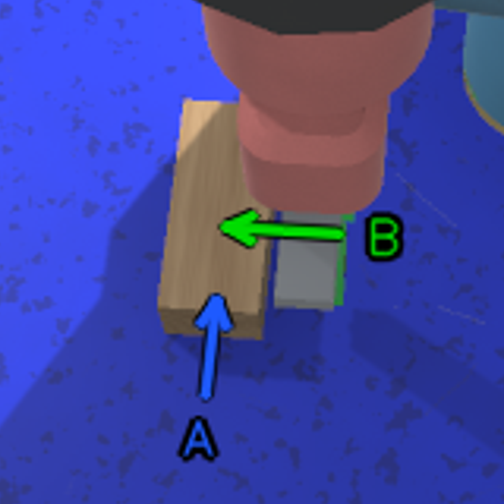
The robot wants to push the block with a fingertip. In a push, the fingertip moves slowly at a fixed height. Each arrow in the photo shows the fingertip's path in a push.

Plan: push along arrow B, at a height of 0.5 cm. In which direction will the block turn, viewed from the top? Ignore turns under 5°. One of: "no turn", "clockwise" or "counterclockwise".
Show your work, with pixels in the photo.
The push goes from [339, 234] to [227, 227].
In the photo, it goes mostly left.
The center of mass is at [222, 218]. Projected to the push's height, it's at [224, 226].
The push's line passes through the center of mass.
Pushing left, through the center of mass, slides it with almost no turn.
Answer: no turn
